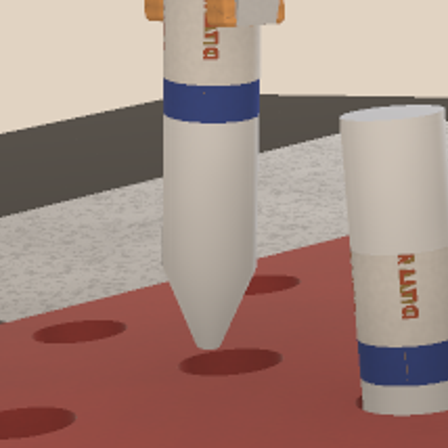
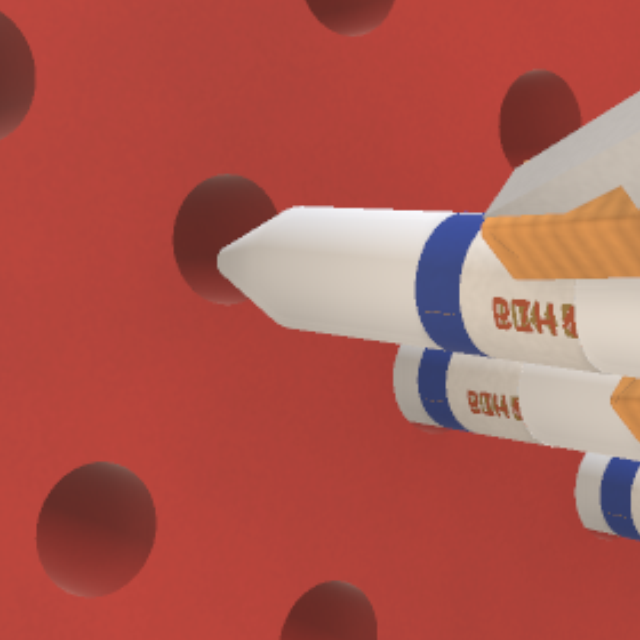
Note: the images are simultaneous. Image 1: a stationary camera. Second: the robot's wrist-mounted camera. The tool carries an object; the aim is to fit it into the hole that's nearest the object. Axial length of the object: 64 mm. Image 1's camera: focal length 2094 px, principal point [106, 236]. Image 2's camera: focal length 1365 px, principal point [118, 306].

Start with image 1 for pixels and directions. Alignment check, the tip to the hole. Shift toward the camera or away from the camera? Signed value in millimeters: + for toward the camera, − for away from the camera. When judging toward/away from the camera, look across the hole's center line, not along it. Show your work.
Image 1: tip at [208, 345], hole at [230, 361]
Image 2: tip at [227, 261], hole at [228, 239]
Let g be the gap along the axis, d the offset away from image 1's camera, and s the offset to the right in image 1
s ≈ -2.7 mm
In image 1 it looks 2.4 mm out along the axis: 0.97 g + 0.24 d = 2.4
In image 2 it looks 2.3 mm across the axis (down is positive): -0.92 d - 0.39 s = 2.3
Solving: g = 2.8 mm, d = -1.4 mm
=> -1.4

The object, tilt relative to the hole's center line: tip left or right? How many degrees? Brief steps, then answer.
Tip at [208, 345]
30 mm back along its center line: [211, 129]
If it were straight, that would be at [187, 126]
The difference has a component of 23.1 px right
At about 7.59 px/mm, that's 23.1 / 7.59 = 3.0 mm
Its tail end leans asin(3.0 / 30) = 6° that way, so its tip points left
=> Left, 6°

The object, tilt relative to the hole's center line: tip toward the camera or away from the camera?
Away
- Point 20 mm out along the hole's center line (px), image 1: [216, 217]
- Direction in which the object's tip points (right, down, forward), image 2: [-0.59, -0.09, 0.80]
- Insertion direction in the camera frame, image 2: [-0.48, -0.04, 0.88]
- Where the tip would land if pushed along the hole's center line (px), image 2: [213, 260]
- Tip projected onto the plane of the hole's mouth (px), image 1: [210, 366]
